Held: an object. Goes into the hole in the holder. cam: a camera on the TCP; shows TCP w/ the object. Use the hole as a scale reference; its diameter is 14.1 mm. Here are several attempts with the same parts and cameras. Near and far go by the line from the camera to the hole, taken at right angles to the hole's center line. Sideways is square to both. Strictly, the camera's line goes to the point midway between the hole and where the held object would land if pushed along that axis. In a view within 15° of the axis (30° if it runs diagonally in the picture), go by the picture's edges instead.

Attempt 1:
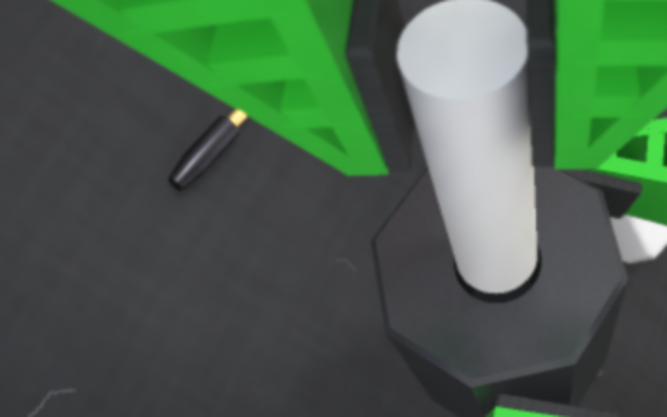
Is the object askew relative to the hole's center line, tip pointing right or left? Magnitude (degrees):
0 degrees
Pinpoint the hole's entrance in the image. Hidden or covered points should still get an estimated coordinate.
(497, 261)
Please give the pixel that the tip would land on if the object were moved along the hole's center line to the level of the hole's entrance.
(497, 261)

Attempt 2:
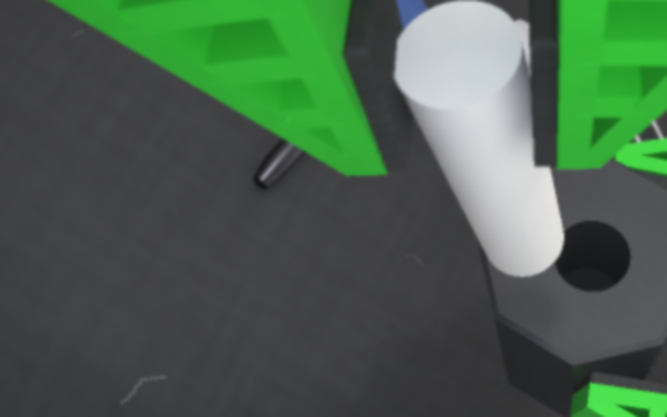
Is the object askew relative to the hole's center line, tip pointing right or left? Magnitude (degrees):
5 degrees right
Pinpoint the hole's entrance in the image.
(592, 255)
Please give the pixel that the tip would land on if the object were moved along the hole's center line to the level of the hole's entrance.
(527, 280)

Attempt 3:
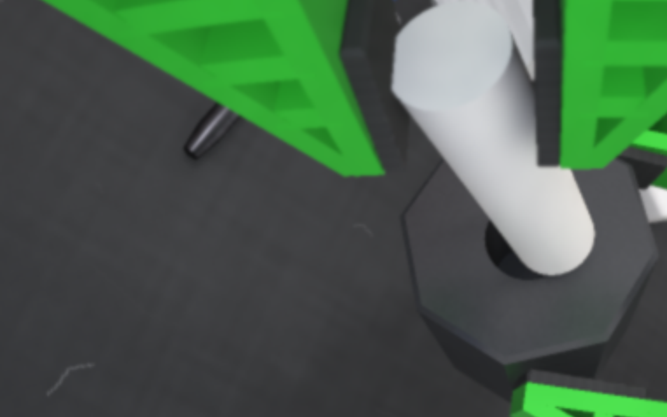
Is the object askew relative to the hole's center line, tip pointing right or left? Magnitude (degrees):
12 degrees right
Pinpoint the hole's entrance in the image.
(528, 237)
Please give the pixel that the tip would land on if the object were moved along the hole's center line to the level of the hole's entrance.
(555, 241)

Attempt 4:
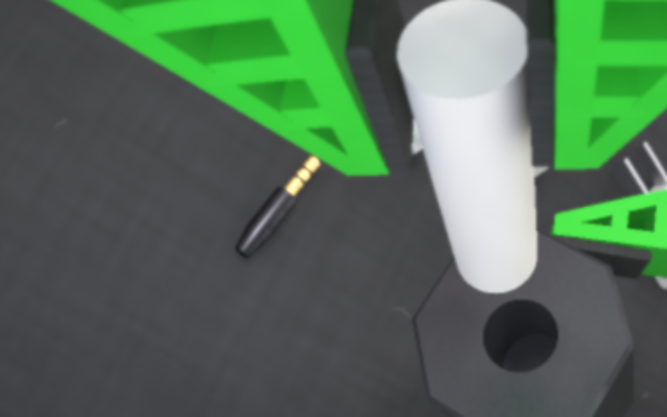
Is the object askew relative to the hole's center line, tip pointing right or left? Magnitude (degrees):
6 degrees left
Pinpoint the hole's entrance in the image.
(520, 335)
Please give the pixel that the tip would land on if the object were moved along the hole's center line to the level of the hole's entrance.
(519, 305)

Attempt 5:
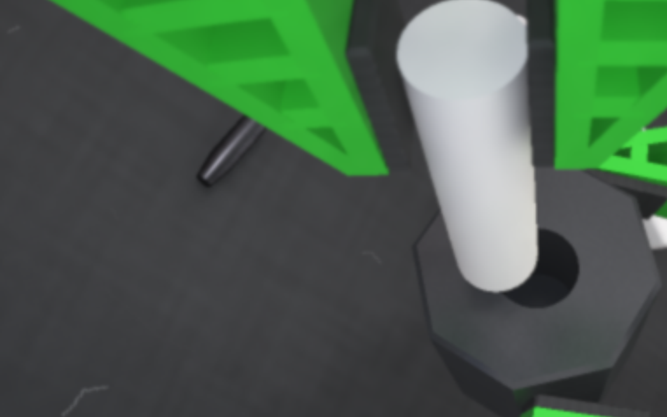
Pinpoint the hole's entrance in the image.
(536, 267)
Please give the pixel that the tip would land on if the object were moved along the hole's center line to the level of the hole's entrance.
(499, 269)
